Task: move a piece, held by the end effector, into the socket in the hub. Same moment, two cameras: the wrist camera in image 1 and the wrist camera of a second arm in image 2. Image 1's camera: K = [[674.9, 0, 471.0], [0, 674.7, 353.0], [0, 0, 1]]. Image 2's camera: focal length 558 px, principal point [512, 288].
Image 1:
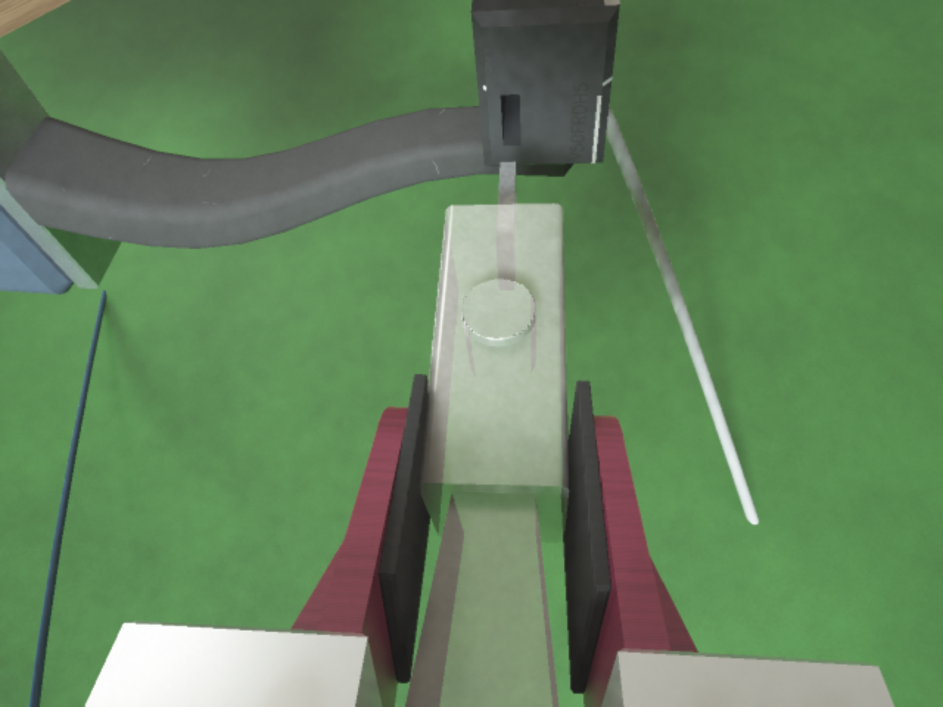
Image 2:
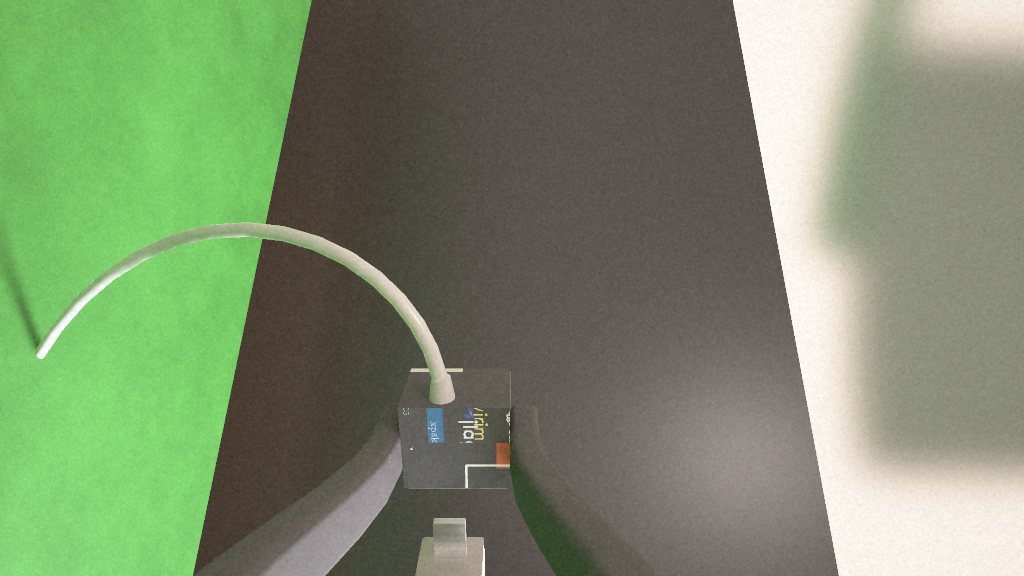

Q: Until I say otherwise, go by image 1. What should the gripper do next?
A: It's lined up and straight, so guide it straight in.
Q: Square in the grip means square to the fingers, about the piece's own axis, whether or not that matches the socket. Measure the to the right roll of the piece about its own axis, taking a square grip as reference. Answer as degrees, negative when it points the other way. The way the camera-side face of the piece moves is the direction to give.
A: -4
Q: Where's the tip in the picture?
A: [509, 184]
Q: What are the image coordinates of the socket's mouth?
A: [511, 121]
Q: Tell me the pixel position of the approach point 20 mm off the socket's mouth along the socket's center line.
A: [507, 211]
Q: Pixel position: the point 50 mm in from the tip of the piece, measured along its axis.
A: [497, 503]
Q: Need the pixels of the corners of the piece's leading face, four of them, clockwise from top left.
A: [500, 161], [515, 161], [517, 205], [503, 205]
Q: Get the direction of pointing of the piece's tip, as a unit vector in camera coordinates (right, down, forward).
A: [0.06, -0.85, 0.52]
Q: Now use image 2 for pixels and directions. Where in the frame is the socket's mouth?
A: [446, 479]
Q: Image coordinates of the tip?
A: [449, 520]
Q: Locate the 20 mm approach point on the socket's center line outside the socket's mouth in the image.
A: [449, 535]
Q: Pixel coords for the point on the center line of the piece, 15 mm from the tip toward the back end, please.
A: [451, 560]
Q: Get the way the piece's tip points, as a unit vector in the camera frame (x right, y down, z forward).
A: [0.00, -0.94, -0.35]
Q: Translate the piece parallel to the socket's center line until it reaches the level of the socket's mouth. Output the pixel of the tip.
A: [447, 479]
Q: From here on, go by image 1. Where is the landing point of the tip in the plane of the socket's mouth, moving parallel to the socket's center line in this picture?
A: [511, 119]
